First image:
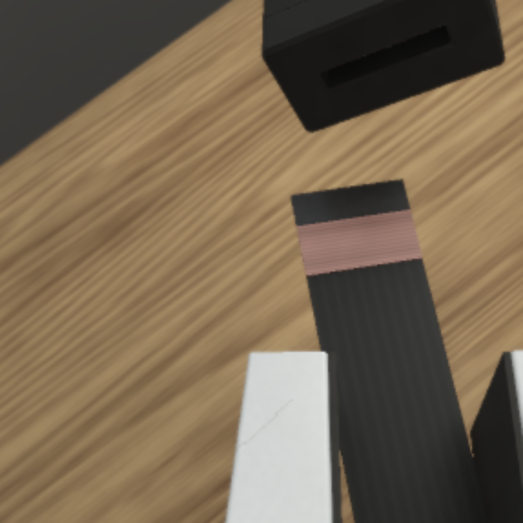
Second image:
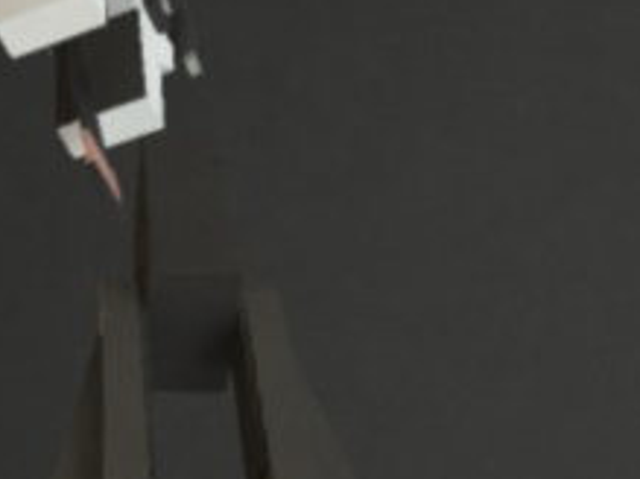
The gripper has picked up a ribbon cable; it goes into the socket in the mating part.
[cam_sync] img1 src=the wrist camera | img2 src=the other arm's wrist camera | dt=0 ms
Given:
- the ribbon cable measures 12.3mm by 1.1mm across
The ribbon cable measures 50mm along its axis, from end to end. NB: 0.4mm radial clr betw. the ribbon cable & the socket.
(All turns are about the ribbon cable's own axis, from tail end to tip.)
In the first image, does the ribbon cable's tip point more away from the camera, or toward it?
Away
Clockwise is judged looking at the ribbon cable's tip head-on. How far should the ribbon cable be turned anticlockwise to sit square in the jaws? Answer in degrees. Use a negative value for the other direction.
+2
